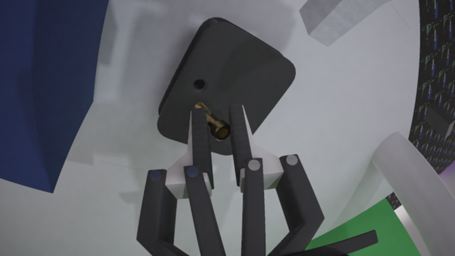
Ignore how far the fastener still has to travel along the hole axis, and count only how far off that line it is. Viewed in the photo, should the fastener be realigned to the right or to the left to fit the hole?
Right
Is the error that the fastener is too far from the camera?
Yes
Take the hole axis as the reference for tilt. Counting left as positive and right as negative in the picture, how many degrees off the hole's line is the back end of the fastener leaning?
-19°
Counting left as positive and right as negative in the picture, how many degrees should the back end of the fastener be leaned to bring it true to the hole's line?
19°
